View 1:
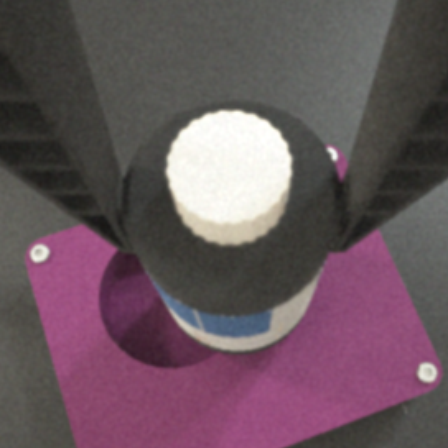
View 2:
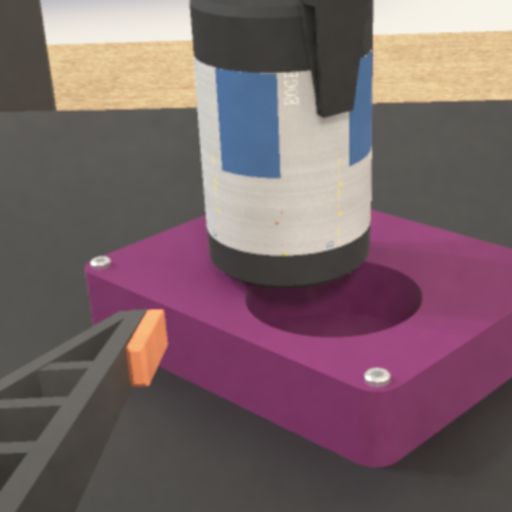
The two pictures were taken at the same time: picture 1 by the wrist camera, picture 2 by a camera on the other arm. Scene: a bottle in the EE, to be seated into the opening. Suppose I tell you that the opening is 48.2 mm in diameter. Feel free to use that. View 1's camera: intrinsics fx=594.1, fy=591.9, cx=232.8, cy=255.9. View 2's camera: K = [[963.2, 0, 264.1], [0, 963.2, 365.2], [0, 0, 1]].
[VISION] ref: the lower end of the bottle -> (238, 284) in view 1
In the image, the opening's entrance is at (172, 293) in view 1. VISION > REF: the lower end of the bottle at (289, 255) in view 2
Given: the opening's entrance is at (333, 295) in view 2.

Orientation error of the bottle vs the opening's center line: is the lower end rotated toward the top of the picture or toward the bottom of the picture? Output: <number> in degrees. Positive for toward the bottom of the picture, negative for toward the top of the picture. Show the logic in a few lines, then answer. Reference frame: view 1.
Lower end at (238, 284)
50 mm back along its center line: (234, 230)
If it were straight, that would be at (240, 233)
The difference has a component of 3.3 px toward the top of the picture
At about 3.95 px/mm, that's 3.3 / 3.95 = 0.8 mm
Its rear end leans asin(0.8 / 50) = 1° that way, so its lower end points toward the bottom of the picture
Answer: 1
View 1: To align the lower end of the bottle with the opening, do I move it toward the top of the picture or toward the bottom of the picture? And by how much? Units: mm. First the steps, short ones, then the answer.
Lower end at (238, 284), opening at (172, 293)
Gap along the axis ≈ 4.4 mm
Pushed straight in, it lands at (238, 287)
Its miss has a component of 6.5 px toward the top of the picture
Scale that way ≈ 2.98 px/mm
Offset = 6.5 / 2.98 = 2.2 mm
Answer: 2.2 mm down
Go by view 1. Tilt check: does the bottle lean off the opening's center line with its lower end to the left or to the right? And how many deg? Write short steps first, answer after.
Lower end at (238, 284)
50 mm back along its center line: (234, 230)
If it were straight, that would be at (240, 233)
The difference has a component of 6.3 px to the left
At about 4.19 px/mm, that's 6.3 / 4.19 = 1.5 mm
Its rear end leans asin(1.5 / 50) = 2° that way, so its lower end points to the right
Answer: 2° right
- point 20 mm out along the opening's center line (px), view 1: (166, 278)
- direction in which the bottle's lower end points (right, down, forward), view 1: [0.03, 0.30, 0.95]
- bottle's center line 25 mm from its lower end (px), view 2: (286, 171)
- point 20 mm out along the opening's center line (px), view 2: (332, 226)
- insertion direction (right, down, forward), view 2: [0.04, 0.86, 0.50]
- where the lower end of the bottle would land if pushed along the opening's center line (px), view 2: (290, 269)
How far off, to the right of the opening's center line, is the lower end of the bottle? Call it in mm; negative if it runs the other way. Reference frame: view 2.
-12.0
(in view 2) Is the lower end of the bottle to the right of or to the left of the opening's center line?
left
